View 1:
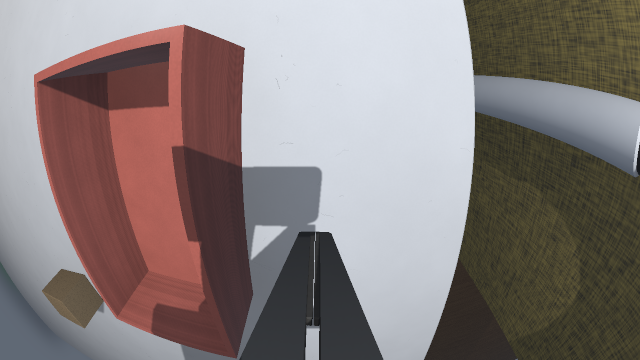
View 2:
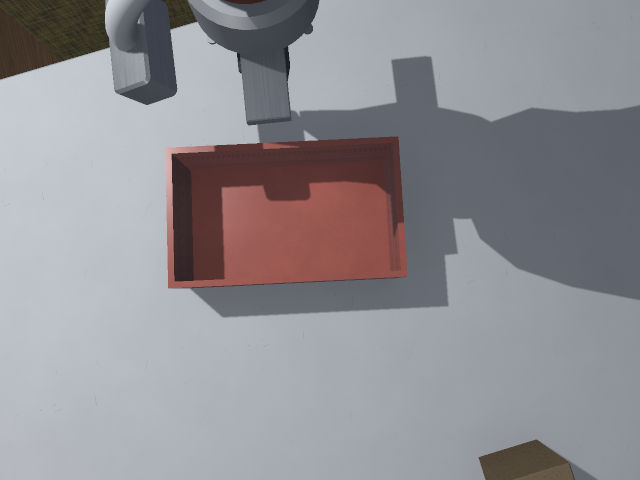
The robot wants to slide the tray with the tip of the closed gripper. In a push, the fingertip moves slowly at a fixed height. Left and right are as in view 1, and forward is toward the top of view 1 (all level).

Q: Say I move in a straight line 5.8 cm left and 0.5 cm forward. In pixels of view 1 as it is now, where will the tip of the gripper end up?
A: (184, 220)

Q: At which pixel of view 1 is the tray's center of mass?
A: (153, 208)

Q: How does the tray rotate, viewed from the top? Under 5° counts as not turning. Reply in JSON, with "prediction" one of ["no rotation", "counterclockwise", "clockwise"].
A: {"prediction": "no rotation"}

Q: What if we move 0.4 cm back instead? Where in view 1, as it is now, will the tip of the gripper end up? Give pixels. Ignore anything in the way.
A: (315, 243)

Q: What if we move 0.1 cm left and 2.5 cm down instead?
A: (313, 205)

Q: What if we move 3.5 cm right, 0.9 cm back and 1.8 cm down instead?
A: (386, 227)

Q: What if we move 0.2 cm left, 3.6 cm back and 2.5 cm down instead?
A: (312, 259)

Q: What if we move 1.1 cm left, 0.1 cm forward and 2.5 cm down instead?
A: (294, 203)
